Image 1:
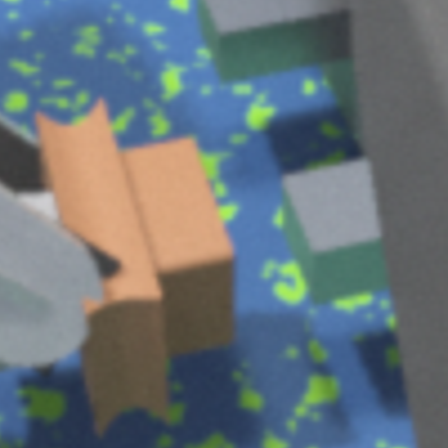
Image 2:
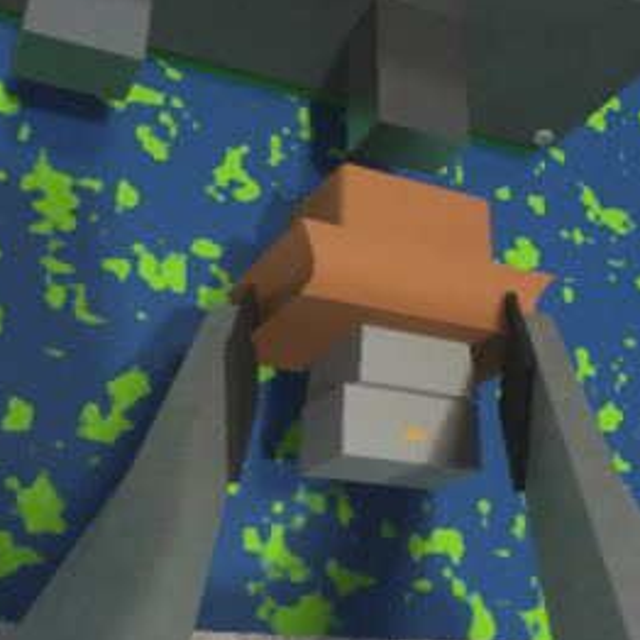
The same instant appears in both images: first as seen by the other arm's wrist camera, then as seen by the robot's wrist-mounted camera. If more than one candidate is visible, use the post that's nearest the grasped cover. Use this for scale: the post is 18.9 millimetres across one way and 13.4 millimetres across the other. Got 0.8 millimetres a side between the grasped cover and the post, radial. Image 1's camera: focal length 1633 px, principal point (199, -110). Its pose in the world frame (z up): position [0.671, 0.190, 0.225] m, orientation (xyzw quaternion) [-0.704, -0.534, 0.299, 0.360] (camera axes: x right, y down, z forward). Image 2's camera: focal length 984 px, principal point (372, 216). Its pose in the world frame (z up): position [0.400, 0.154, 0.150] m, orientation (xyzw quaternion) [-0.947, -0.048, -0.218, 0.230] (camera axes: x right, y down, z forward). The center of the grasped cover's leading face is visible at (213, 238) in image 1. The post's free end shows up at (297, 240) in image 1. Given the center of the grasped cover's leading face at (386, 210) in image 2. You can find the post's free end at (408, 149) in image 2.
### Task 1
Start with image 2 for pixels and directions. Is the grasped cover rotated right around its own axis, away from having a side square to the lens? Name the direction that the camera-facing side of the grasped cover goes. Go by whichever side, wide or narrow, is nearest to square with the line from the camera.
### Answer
Yes
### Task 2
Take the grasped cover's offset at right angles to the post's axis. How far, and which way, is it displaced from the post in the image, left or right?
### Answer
4 mm left
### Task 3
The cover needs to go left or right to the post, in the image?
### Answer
Right
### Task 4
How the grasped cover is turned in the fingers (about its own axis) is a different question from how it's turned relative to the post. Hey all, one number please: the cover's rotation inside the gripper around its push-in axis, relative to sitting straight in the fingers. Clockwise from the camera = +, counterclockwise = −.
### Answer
28°
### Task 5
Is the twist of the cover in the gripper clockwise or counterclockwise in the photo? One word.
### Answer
clockwise
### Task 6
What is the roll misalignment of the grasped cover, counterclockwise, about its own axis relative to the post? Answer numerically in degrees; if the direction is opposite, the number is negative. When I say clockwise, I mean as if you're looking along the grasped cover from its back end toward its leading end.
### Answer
-2
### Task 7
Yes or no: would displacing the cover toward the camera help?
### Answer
No
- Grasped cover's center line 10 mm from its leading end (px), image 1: (159, 249)
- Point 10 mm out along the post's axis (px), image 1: (242, 252)
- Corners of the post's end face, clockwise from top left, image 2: (378, 120), (469, 143), (434, 176), (347, 155)
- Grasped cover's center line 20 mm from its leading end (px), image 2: (388, 314)
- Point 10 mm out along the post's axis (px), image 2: (409, 196)
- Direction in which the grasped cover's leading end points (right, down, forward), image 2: [-0.01, -0.89, 0.46]
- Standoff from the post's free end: 14 mm
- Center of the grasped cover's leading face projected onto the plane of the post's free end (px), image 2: (385, 143)
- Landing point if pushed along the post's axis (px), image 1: (289, 221)
